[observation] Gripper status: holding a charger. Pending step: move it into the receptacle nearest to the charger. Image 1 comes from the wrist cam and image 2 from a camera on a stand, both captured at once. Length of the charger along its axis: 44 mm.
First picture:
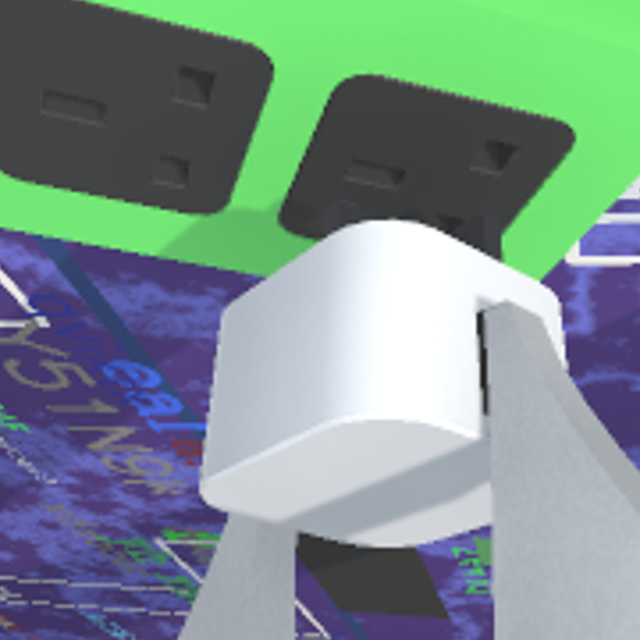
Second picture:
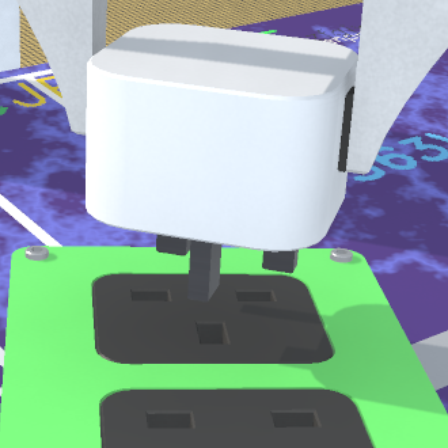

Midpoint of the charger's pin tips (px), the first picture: [387, 228]
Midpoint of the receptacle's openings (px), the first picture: [417, 184]
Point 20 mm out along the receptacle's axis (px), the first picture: [418, 284]
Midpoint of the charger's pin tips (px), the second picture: [213, 278]
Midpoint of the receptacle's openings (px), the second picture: [208, 315]
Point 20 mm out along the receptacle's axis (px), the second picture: [214, 223]
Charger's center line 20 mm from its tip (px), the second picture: [219, 181]
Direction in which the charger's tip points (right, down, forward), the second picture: [-0.05, 0.89, 0.46]
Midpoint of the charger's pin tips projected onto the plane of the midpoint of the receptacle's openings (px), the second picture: [210, 327]
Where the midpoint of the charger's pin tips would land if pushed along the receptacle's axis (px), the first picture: [388, 177]
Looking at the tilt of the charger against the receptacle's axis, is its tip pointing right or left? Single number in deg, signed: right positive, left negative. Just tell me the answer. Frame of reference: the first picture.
0
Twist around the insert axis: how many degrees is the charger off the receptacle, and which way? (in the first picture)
22°, clockwise
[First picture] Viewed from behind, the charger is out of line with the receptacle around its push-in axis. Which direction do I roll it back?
Counterclockwise
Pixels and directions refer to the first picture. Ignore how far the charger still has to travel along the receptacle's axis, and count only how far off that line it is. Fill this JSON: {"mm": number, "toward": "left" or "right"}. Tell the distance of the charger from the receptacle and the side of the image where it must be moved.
{"mm": 5, "toward": "right"}
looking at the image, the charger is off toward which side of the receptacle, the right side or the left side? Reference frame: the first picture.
the left side
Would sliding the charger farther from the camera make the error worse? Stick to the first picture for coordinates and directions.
No
